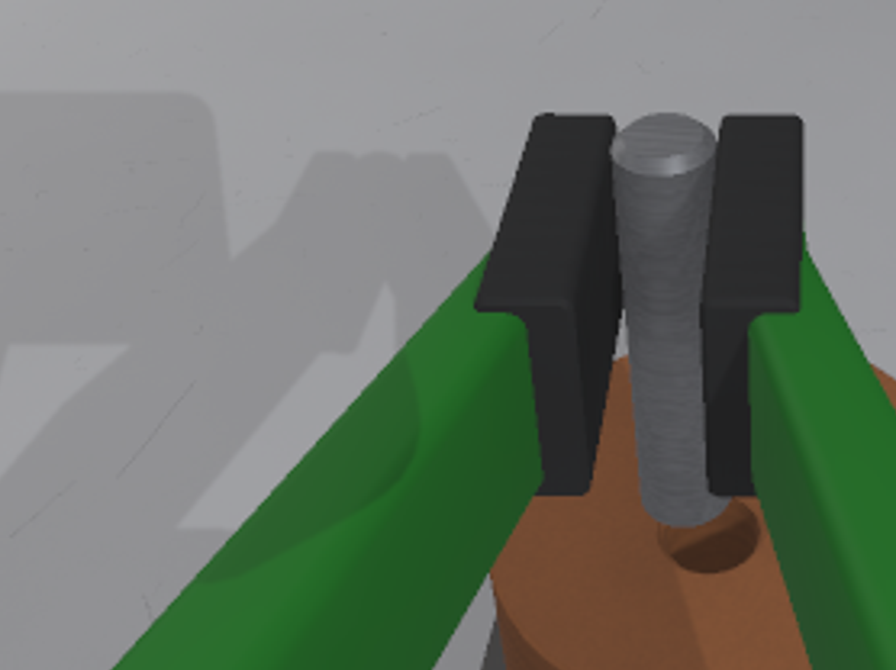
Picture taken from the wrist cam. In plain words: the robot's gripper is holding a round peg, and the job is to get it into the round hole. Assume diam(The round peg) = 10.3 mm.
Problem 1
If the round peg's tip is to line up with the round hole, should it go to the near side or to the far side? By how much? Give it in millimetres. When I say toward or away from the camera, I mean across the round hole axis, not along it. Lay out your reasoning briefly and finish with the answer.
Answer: Leading end at [687, 498], round hole at [711, 528]
Gap along the axis ≈ 8.1 mm
Pushed straight in, it lands at [691, 548]
Its miss has a component of 17.9 px to the near side
Scale that way ≈ 7.03 px/mm
Offset = 17.9 / 7.03 = 2.5 mm
Answer: 2.5 mm to the far side
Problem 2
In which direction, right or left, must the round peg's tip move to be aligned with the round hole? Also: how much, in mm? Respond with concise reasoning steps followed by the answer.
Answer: Leading end at [687, 498], round hole at [711, 528]
Gap along the axis ≈ 8.1 mm
Pushed straight in, it lands at [691, 548]
Its miss has a component of 21.7 px left
Scale that way ≈ 8.72 px/mm
Offset = 21.7 / 8.72 = 2.5 mm
Answer: 2.5 mm right
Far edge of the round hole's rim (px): [708, 491]
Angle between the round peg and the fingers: 90 degrees
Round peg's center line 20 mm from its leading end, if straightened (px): [676, 362]
